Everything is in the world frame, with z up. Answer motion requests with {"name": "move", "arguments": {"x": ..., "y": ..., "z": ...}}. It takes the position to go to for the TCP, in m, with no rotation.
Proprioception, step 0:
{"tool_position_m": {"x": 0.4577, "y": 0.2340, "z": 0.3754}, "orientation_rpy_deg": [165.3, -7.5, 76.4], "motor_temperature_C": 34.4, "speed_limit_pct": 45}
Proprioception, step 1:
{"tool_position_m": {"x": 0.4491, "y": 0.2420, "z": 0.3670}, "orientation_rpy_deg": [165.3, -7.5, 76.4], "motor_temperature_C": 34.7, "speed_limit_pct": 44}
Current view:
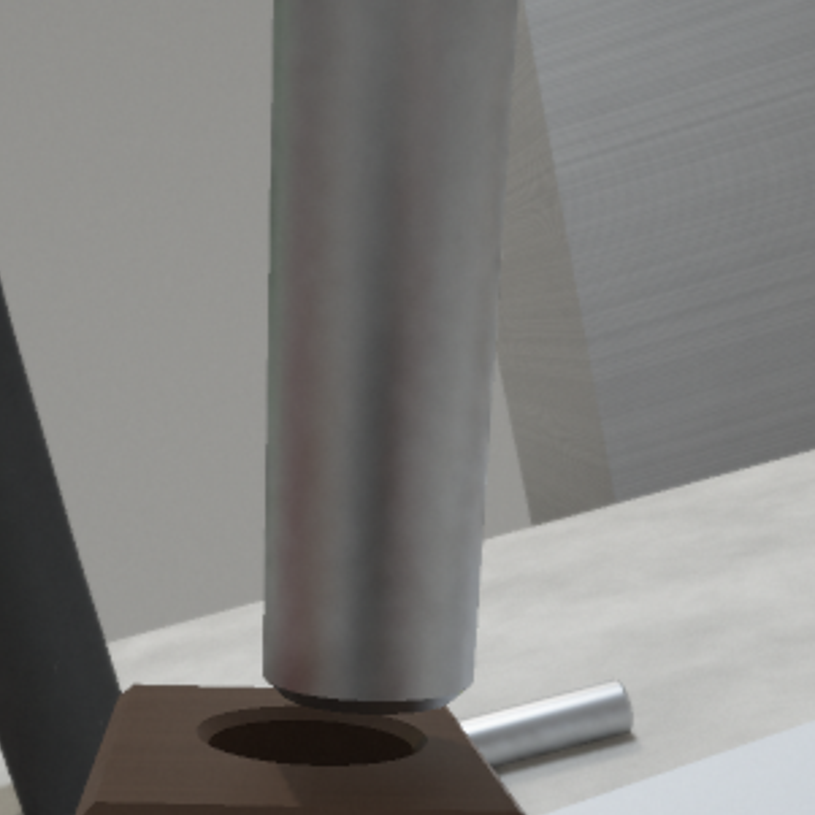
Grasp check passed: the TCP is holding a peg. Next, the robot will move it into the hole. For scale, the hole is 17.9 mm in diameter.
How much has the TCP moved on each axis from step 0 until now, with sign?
{"x": -0.0086, "y": 0.0080, "z": -0.0084}
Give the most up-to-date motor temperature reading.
34.7 C
